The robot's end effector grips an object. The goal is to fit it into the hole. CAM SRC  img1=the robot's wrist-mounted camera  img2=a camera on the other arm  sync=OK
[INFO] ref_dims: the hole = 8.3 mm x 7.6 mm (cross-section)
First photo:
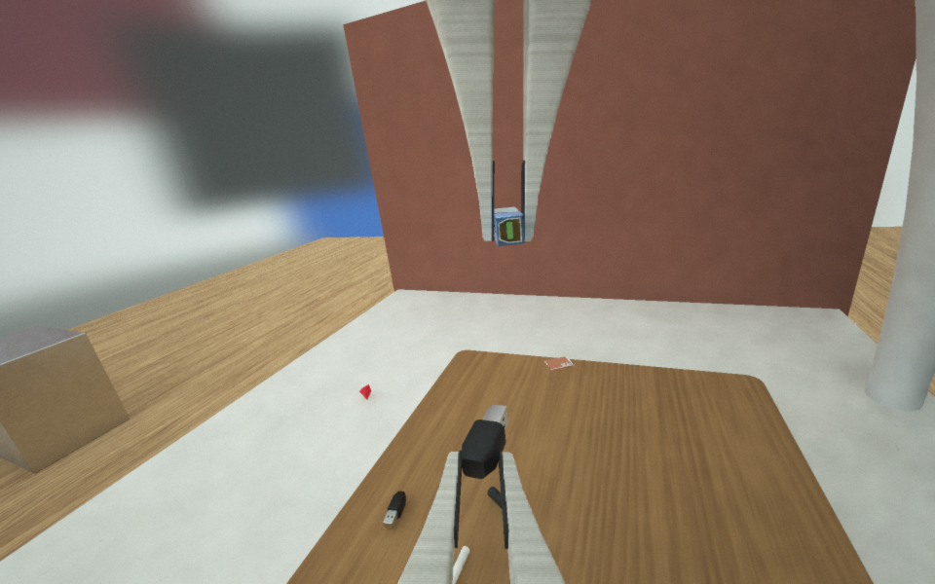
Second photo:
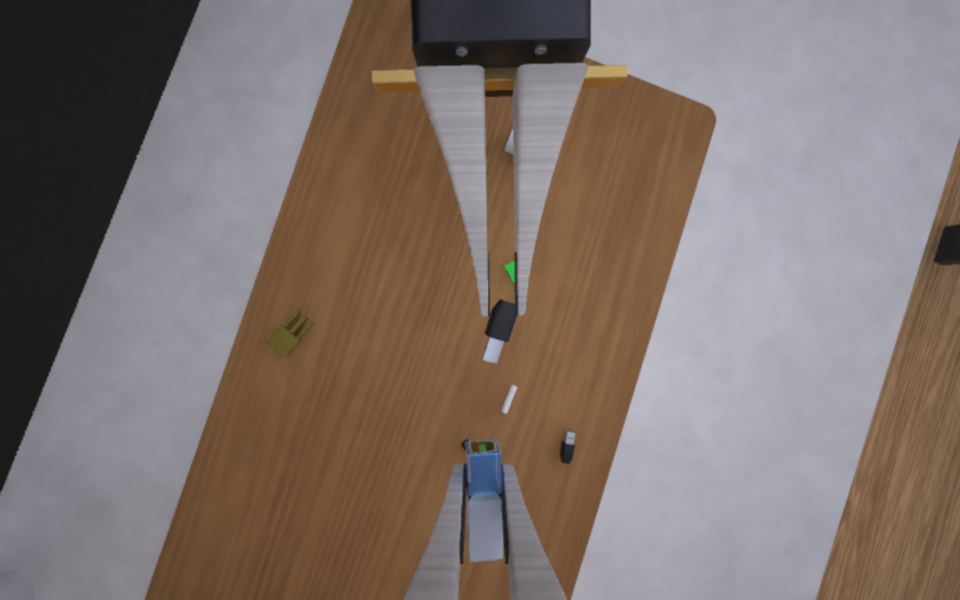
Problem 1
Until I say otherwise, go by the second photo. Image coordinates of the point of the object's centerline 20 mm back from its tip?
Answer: (501, 322)
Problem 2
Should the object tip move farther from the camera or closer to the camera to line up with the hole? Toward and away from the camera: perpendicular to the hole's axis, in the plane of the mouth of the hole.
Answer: Closer
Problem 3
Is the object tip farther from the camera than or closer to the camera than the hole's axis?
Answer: Farther
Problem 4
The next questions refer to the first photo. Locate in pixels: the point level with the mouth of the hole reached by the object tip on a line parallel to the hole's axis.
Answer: (497, 396)
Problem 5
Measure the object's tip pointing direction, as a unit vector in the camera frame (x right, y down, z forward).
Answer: [0.34, -0.31, 0.89]
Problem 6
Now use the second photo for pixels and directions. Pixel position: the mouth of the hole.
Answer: (482, 446)
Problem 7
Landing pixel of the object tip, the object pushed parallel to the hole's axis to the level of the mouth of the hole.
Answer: (489, 385)
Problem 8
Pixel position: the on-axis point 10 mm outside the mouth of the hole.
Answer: (482, 416)
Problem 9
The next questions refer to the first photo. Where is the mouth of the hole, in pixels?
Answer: (510, 230)
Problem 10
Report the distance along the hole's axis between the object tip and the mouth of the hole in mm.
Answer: 12 mm
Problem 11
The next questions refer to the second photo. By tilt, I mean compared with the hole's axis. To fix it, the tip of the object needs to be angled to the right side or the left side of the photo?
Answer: It needs to be angled to the right side.
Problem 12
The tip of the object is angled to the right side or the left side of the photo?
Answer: It is angled to the left side.
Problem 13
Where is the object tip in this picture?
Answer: (488, 360)
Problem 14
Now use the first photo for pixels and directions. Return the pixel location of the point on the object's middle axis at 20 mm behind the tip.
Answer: (483, 446)
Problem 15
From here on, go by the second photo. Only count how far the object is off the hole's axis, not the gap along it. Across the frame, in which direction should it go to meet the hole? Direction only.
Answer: left
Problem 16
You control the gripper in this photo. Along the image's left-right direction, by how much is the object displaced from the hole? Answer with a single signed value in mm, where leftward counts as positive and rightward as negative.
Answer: -3 mm
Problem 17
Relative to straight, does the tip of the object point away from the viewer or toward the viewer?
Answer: toward
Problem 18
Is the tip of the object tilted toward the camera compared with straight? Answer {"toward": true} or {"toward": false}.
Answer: {"toward": true}
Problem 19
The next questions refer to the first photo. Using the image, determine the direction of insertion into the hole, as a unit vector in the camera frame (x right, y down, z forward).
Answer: [0.02, -0.29, 0.96]
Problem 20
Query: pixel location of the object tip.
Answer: (498, 413)
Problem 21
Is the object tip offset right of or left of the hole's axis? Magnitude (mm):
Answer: 17 mm left
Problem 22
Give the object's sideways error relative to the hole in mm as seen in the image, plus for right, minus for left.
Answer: -17 mm
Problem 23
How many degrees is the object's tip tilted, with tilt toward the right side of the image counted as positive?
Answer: 18.8°
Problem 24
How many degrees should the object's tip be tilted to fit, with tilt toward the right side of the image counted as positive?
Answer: -18.8°
